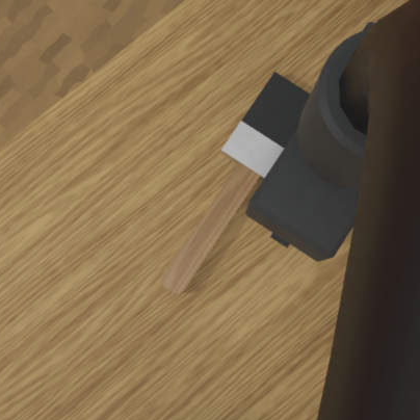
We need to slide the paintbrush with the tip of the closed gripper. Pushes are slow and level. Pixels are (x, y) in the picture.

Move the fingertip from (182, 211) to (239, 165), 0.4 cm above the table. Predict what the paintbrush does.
It slides along with almost no turn.
